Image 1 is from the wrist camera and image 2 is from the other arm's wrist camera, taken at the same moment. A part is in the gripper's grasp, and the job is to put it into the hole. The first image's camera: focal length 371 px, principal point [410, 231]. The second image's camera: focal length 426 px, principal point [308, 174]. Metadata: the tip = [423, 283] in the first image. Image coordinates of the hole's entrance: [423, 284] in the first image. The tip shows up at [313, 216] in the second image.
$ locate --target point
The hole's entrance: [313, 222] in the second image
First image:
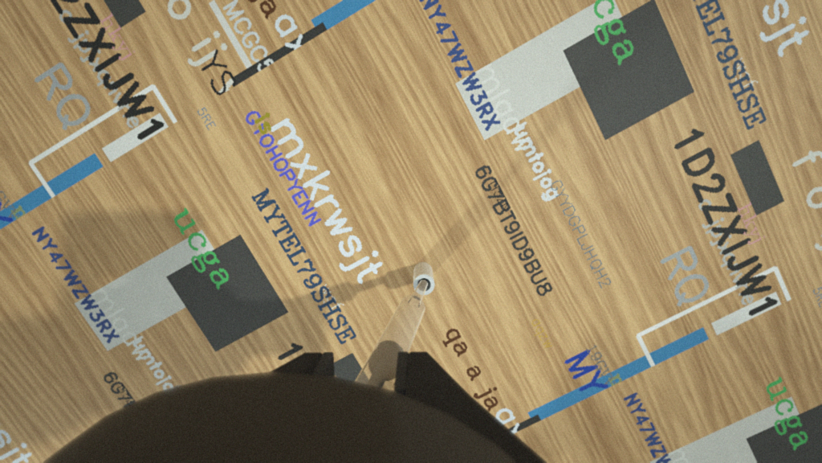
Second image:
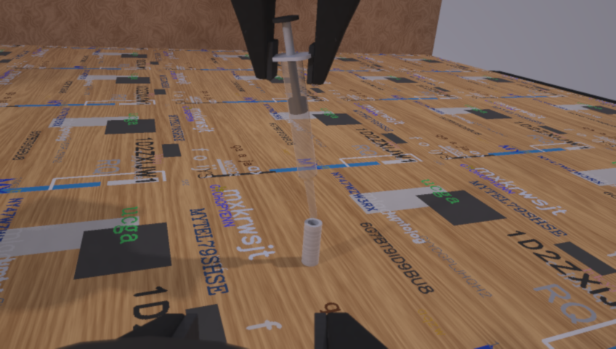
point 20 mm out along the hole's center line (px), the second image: [316, 186]
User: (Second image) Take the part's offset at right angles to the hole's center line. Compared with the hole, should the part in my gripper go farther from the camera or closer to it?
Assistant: It should go closer to the camera.
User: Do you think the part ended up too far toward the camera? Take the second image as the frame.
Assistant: No
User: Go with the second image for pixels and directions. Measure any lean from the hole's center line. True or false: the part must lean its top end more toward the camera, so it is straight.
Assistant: False
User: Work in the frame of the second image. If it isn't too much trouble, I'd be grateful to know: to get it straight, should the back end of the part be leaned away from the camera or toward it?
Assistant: Away
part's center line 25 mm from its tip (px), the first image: [411, 308]
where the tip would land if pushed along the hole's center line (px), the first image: [423, 281]
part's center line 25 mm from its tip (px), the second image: [307, 171]
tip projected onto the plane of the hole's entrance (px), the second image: [313, 221]
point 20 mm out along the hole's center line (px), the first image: [425, 300]
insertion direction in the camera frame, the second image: [-0.07, 0.92, 0.39]
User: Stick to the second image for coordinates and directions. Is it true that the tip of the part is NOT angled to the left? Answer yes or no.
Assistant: yes
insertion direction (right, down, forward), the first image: [0.01, -0.14, 0.99]
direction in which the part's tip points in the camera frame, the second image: [0.13, 0.89, 0.43]
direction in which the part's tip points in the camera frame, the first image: [0.20, -0.21, 0.96]
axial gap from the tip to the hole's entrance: 3 mm
